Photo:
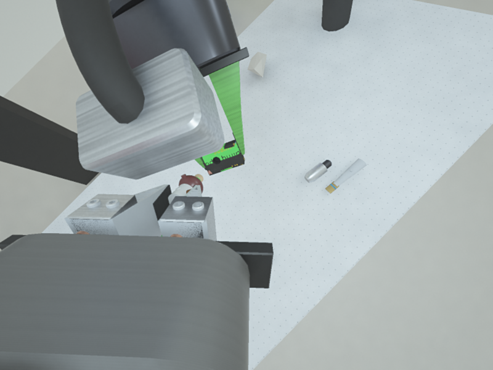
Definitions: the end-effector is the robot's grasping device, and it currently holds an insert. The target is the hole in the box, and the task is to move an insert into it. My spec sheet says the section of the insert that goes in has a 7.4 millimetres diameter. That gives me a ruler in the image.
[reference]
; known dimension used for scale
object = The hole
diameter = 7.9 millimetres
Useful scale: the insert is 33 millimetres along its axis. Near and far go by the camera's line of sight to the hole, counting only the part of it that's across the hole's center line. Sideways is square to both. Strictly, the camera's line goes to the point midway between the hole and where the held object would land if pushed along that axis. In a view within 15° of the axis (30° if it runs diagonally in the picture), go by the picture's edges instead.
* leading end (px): (199, 178)
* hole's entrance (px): (216, 160)
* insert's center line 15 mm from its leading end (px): (190, 187)
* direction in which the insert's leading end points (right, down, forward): [0.20, -0.49, 0.85]
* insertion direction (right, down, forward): [0.03, -0.49, 0.87]
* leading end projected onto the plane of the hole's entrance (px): (209, 159)
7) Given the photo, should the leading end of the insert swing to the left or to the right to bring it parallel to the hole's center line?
left
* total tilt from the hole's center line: 10°
